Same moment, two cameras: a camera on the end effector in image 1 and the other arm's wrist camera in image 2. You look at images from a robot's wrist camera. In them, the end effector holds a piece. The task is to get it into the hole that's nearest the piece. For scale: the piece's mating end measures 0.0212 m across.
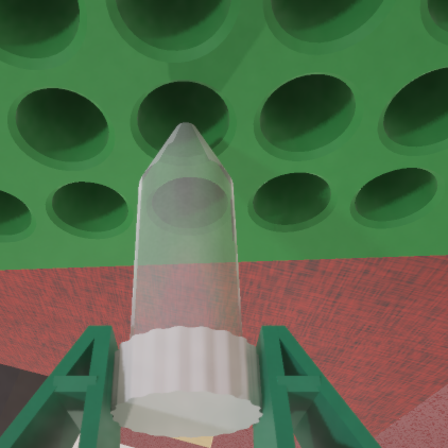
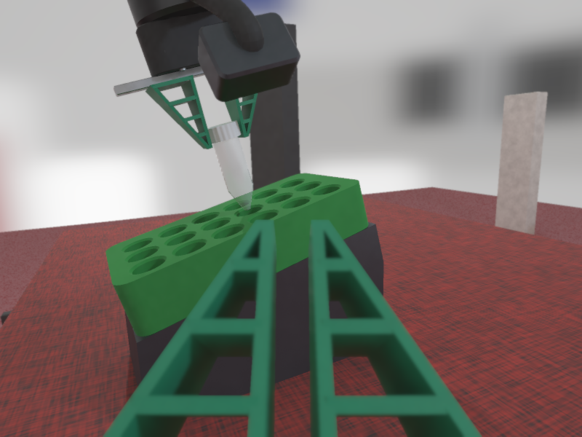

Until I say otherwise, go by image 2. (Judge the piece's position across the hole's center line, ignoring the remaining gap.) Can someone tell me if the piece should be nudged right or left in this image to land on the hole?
It should be nudged right.
